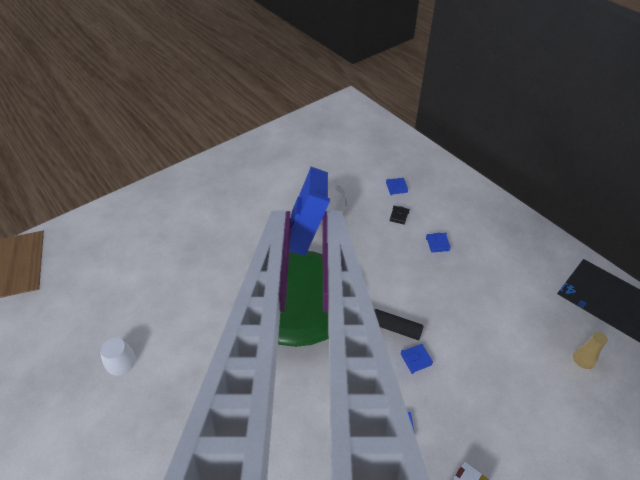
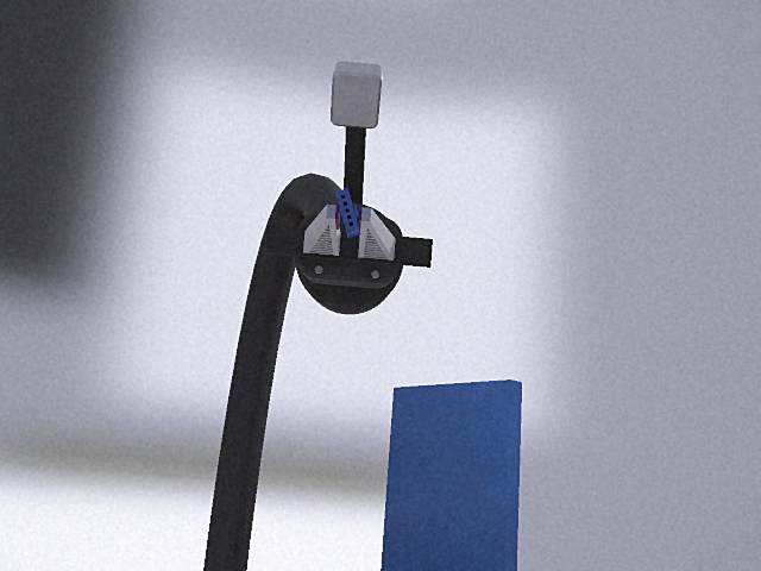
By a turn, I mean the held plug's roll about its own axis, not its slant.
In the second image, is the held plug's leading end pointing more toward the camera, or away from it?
Toward
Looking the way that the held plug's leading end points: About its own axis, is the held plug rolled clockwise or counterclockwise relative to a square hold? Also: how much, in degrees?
21 degrees clockwise
